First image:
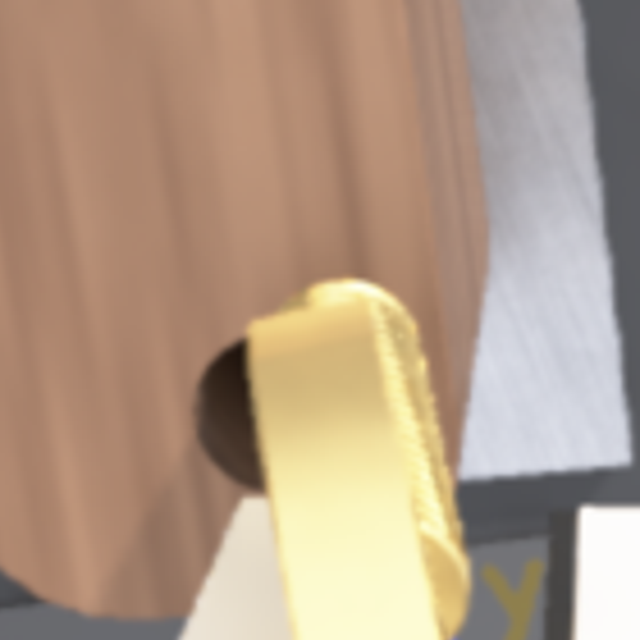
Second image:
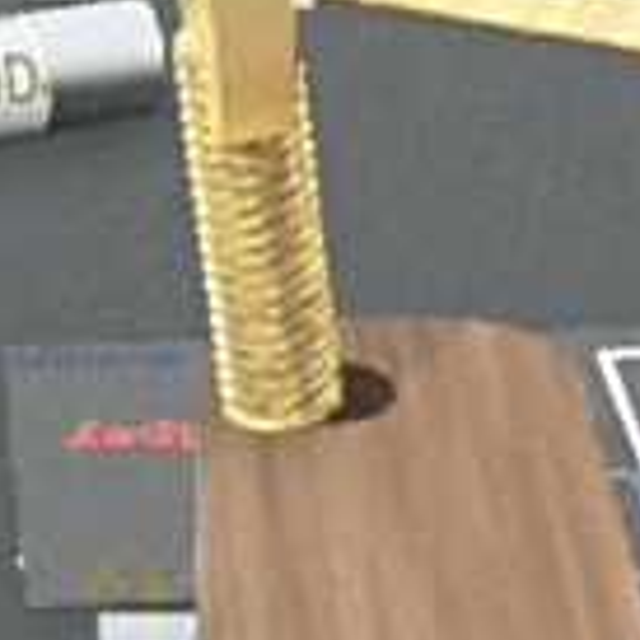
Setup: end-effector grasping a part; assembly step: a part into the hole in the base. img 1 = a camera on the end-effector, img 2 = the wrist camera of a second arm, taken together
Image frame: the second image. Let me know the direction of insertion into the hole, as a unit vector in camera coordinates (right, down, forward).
[-0.01, 0.77, 0.64]

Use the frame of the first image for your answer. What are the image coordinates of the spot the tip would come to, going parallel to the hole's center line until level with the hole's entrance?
(341, 344)

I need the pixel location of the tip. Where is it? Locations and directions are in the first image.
(339, 351)

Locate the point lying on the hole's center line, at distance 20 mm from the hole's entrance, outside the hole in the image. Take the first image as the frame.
(240, 555)

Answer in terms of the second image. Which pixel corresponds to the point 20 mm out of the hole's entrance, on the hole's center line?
(343, 171)

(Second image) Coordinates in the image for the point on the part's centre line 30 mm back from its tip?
(237, 58)

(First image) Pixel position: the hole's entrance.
(281, 414)

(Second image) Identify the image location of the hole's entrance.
(331, 391)

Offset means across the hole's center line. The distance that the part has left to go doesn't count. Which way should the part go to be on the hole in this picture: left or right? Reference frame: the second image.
right

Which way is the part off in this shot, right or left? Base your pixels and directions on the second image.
It's off to the left.

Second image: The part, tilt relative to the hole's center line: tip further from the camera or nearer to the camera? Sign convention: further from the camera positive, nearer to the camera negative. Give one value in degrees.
-2

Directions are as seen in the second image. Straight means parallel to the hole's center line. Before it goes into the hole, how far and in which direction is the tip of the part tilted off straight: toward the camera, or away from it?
2° toward the camera

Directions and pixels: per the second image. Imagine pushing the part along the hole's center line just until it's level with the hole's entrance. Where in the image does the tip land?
(283, 417)

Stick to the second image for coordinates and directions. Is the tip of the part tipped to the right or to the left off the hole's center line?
Right

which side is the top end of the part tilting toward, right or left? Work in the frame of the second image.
left

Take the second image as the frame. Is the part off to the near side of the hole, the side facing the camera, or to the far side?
near

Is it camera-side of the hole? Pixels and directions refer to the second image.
Yes.

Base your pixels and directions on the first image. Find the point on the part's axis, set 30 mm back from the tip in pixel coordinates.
(376, 579)

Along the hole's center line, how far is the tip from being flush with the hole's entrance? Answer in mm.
1.1 mm

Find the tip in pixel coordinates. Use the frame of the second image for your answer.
(283, 404)

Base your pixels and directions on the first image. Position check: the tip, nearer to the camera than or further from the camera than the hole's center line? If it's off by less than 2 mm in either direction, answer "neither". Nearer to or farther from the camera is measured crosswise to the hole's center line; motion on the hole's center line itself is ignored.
Nearer

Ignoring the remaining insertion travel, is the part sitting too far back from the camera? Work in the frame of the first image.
No.
